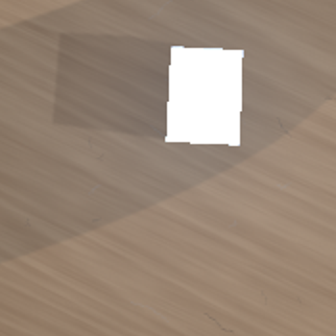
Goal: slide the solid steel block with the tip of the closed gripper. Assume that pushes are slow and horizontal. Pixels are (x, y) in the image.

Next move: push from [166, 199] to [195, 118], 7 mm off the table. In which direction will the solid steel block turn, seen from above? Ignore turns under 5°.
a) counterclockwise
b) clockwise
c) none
c
